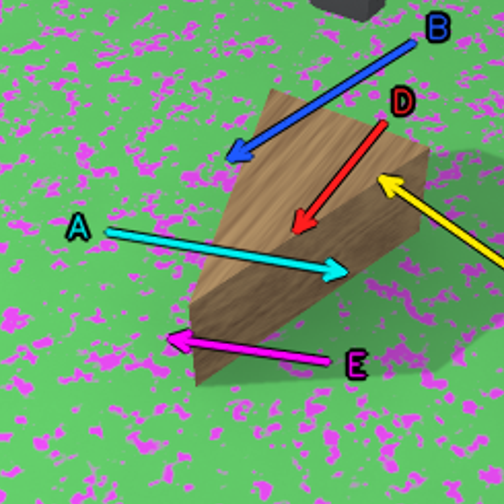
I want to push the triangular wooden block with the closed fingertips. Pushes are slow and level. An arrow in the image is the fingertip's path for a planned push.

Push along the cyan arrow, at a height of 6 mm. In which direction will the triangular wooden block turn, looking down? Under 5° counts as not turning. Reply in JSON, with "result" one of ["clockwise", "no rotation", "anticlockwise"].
{"result": "anticlockwise"}
